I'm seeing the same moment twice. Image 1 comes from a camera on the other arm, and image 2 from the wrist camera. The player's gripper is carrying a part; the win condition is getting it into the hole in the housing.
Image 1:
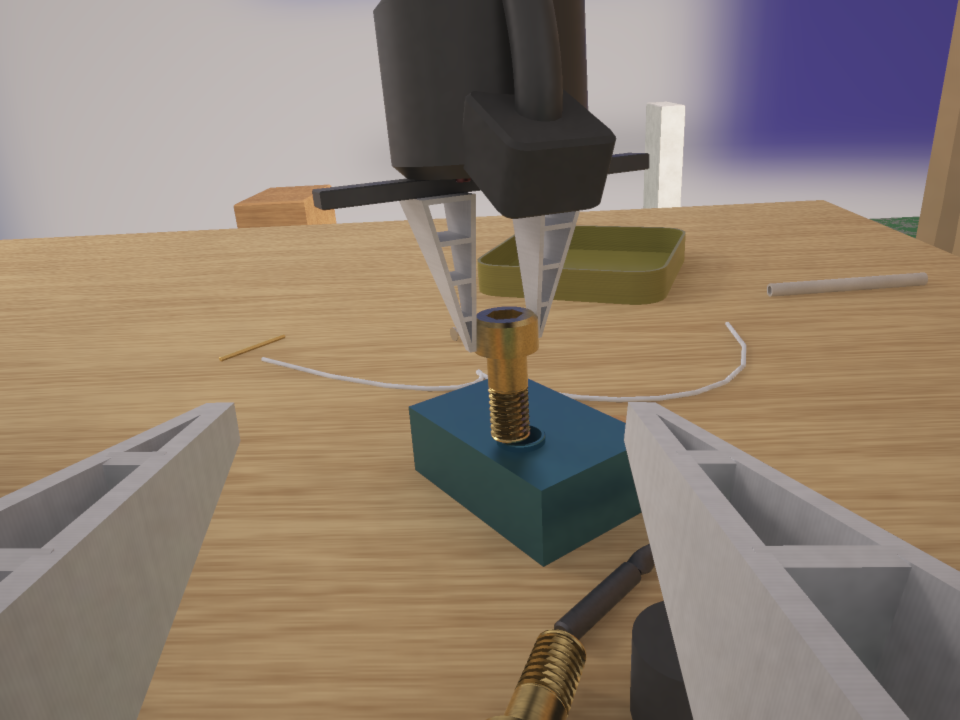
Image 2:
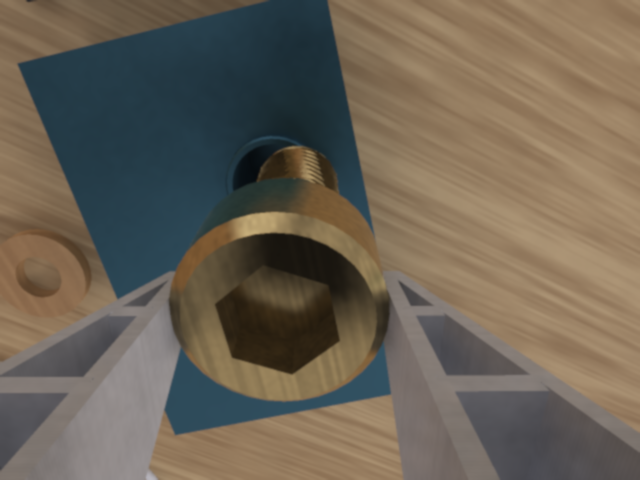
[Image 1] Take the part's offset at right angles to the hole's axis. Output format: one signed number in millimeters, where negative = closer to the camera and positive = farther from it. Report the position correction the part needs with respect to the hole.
3
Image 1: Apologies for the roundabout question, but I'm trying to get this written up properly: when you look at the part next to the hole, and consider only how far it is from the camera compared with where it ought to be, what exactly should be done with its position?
Move it farther from the camera
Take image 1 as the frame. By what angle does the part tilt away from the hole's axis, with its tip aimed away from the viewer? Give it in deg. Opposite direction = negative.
-2
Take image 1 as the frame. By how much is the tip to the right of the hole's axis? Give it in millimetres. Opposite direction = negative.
-4
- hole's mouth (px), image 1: (520, 434)
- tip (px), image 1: (510, 435)
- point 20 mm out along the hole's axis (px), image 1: (518, 389)
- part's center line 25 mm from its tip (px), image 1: (507, 376)
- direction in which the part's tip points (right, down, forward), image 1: [0.06, 0.94, 0.34]
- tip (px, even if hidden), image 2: (298, 183)
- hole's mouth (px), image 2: (274, 185)
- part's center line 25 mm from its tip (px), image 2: (291, 232)
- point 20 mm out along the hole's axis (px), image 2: (265, 218)
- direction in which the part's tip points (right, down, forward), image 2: [0.00, -0.41, 0.91]
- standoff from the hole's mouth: 1 mm
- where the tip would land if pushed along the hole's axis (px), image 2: (298, 181)
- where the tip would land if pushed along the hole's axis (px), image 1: (510, 438)
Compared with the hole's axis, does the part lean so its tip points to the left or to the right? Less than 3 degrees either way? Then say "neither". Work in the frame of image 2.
neither
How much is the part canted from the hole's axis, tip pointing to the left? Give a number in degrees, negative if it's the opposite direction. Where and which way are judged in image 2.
0
